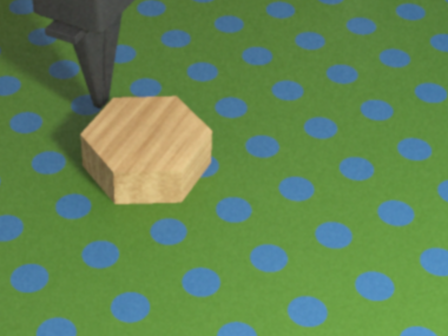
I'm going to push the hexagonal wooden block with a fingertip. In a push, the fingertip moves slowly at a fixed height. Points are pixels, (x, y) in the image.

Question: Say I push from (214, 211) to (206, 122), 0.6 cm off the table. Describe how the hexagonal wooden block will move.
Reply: It slides, and turns counterclockwise by about 20° (seen from above).

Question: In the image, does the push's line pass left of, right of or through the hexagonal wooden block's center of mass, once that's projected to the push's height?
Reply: Right of it

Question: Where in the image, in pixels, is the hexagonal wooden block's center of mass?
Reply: (146, 148)

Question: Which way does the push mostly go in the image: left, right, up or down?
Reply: up
